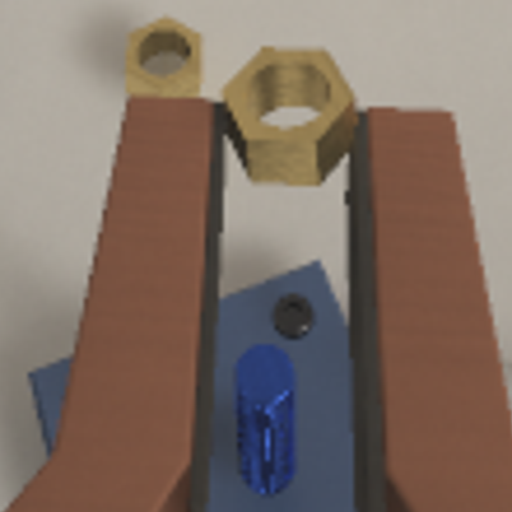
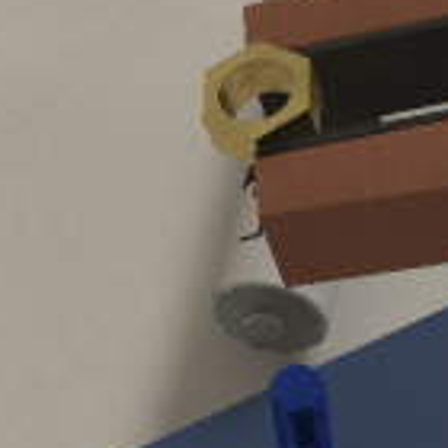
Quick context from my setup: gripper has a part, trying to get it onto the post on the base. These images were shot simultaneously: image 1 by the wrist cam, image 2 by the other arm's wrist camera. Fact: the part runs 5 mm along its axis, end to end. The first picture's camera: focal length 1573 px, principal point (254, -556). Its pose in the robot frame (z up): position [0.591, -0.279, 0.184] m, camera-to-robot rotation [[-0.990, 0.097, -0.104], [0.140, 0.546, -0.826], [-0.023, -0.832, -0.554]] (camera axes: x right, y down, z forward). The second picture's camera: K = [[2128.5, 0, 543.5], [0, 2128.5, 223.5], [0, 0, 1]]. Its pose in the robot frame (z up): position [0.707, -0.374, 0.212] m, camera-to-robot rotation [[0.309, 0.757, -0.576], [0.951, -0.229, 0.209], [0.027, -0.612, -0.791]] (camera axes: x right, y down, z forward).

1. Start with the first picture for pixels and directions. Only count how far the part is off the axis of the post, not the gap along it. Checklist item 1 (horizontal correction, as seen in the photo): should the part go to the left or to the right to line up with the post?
Left
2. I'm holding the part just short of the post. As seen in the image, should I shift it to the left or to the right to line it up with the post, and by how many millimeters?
To the left, 3.1 mm
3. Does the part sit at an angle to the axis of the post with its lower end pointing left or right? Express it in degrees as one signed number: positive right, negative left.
3
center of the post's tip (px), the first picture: (264, 373)
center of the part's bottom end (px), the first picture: (292, 139)
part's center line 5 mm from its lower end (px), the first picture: (287, 93)
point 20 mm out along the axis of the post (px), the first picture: (260, 260)
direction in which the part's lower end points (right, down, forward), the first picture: [0.08, 0.91, 0.40]
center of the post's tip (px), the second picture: (297, 385)
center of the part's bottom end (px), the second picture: (269, 122)
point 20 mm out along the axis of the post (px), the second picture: (284, 272)
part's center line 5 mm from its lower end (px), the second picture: (256, 90)
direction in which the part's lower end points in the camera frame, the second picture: [0.14, 0.53, 0.83]
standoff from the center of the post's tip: 38.9 mm
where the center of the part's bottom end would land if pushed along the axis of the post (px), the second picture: (297, 361)
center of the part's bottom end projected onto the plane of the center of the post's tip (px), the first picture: (296, 376)
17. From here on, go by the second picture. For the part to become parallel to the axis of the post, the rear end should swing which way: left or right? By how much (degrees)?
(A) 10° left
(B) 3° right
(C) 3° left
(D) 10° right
D
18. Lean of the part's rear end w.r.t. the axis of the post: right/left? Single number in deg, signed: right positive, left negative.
-10
